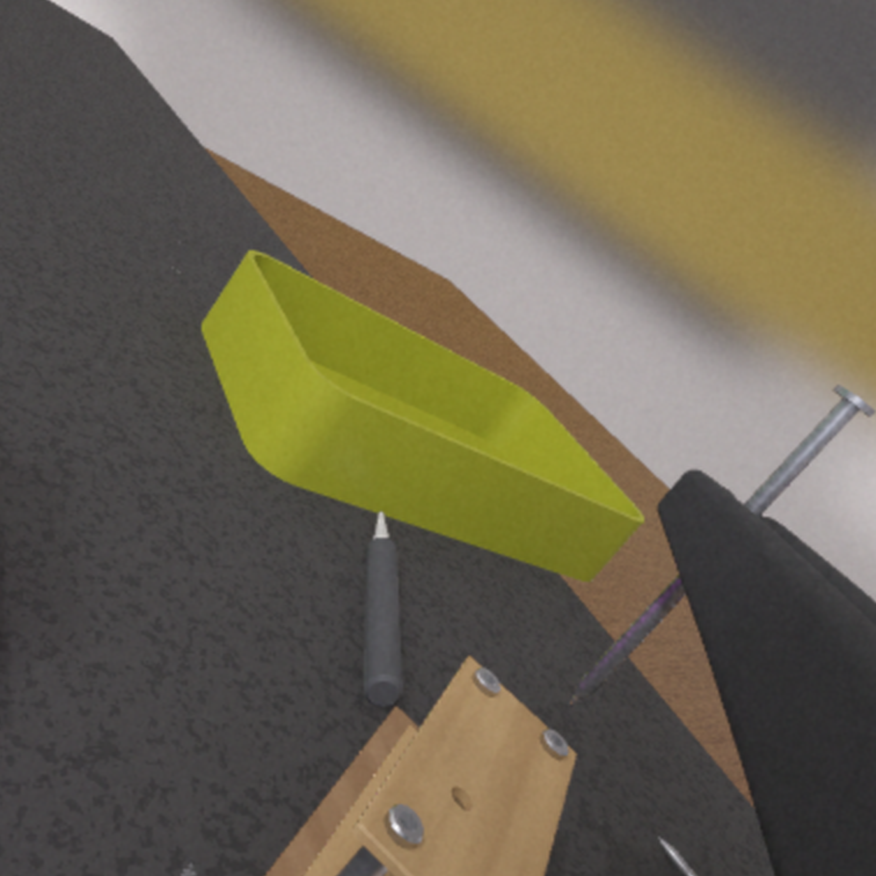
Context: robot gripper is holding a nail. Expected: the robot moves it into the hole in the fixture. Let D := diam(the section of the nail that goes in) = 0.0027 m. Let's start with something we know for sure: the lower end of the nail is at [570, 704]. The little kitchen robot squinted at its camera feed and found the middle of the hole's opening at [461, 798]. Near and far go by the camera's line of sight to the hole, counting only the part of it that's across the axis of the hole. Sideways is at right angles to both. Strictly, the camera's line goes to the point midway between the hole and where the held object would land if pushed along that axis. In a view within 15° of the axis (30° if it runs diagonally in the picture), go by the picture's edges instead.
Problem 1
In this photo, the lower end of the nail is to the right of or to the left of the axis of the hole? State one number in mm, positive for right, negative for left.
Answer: 2.4
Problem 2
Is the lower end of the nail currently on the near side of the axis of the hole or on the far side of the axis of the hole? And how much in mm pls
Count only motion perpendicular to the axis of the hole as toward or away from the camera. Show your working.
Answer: Tip at [570, 704], hole at [461, 798]
Gap along the axis ≈ 22.7 mm
Pushed straight in, it lands at [483, 799]
Its miss has a component of 15.8 px to the far side
Scale that way ≈ 3.49 px/mm
Offset = 15.8 / 3.49 = 4.5 mm
Answer: far side, 4.5 mm
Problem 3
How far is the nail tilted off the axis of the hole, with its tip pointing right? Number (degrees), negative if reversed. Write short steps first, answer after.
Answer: Tip at [570, 704]
50 mm back along its center line: [794, 464]
If it were straight, that would be at [792, 463]
The difference has a component of 2.8 px right
At about 7.73 px/mm, that's 2.8 / 7.73 = 0.4 mm
Its tail end leans asin(0.4 / 50) = 0° that way
Answer: 0
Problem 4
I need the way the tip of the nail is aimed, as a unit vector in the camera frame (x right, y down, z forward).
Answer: [-0.59, 0.77, 0.22]
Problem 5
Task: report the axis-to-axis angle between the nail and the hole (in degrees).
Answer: 2°
